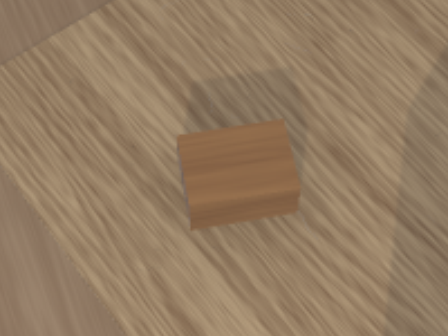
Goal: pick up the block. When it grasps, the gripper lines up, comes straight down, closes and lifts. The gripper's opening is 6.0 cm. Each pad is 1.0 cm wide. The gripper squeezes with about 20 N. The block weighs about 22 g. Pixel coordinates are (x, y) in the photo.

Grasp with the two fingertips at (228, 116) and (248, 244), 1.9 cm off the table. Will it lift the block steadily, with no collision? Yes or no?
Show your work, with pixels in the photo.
Way in: clear.
The fingers overlap it by 0.4 cm from their tips.
Width at the pads: 3.3 cm
Once gripped, the pads press on it head-on.
Weight: about 22 g
Center of mass: (237, 174), 0.1 cm horizontally from the middle of where it's gripped
The pads can hold that.
Answer: Yes
